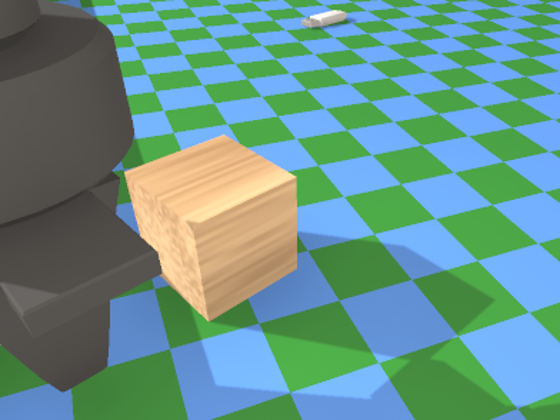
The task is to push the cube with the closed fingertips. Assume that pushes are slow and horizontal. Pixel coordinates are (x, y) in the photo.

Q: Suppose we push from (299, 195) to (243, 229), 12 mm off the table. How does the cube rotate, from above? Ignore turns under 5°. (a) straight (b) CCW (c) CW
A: a
